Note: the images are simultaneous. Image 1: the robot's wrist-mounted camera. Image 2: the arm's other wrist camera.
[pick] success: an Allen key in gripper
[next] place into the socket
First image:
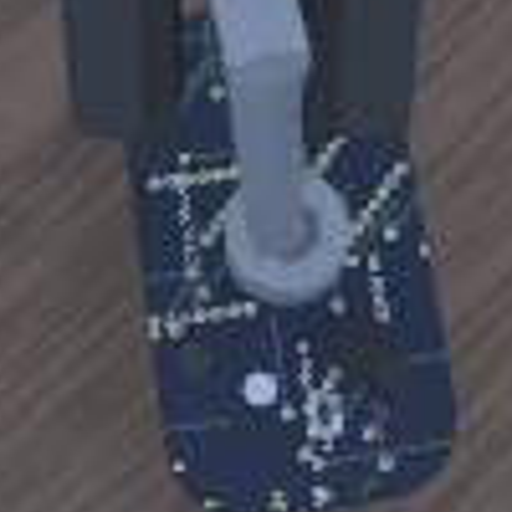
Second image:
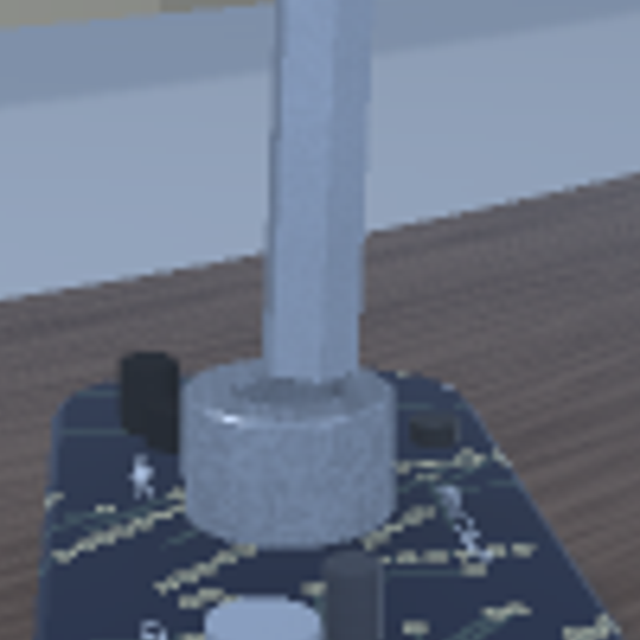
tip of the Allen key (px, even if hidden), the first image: (275, 227)
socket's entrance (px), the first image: (287, 229)
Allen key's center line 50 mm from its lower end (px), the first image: (264, 95)
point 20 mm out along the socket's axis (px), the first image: (293, 192)
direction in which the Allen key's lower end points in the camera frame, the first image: [0.04, 0.35, 0.94]
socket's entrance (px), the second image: (287, 387)
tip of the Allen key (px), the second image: (309, 371)
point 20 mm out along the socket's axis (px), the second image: (285, 144)
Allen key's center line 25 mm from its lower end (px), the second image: (321, 65)
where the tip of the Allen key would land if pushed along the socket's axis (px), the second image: (309, 388)
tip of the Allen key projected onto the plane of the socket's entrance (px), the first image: (274, 229)

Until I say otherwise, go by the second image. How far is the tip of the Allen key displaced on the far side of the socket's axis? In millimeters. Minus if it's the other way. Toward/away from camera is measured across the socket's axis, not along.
-0.1
